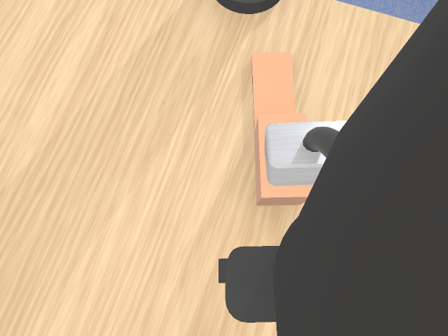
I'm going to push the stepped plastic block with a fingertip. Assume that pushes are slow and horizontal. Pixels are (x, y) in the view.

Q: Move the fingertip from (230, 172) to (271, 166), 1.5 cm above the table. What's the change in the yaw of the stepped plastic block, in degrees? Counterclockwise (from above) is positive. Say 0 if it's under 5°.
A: 13
